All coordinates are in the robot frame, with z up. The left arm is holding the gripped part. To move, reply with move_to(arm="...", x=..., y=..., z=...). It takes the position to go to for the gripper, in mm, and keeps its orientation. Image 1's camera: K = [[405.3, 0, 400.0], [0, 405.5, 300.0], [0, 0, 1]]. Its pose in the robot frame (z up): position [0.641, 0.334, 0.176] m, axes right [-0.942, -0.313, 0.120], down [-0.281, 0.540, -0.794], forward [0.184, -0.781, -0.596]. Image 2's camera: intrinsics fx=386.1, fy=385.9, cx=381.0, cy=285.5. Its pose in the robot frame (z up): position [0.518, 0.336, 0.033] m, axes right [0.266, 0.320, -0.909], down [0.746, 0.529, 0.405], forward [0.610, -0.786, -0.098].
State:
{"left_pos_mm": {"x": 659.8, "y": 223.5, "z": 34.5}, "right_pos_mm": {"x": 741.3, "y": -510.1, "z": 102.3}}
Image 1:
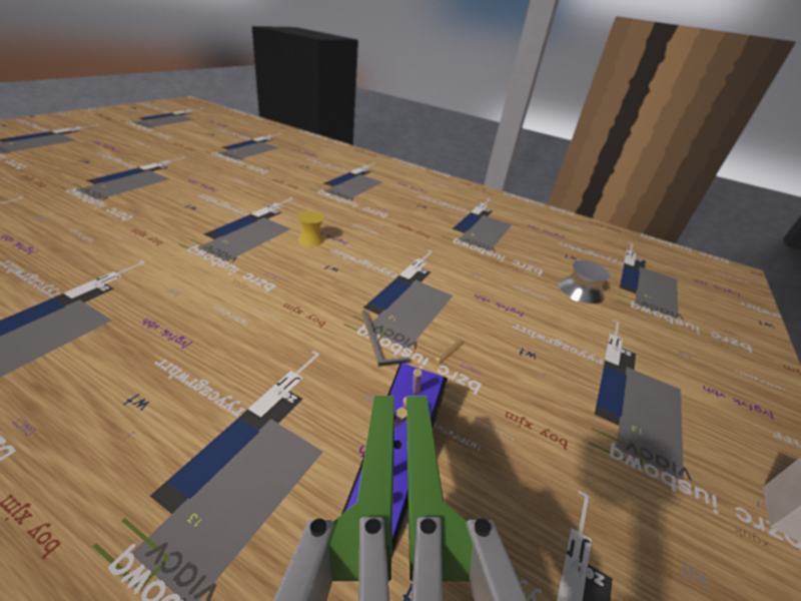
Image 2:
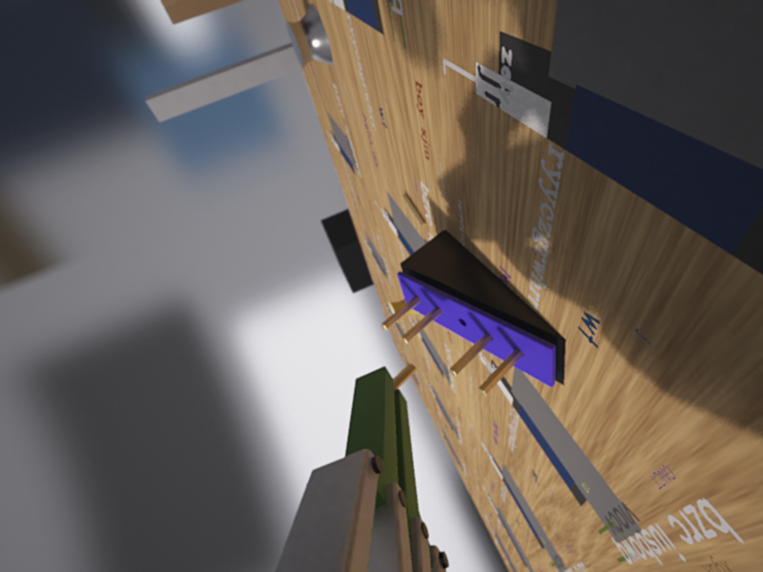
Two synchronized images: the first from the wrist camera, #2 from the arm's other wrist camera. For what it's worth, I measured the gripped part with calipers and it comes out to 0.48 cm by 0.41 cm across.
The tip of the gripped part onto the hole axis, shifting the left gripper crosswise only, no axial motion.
move_to(arm="left", x=659.1, y=224.5, z=34.1)
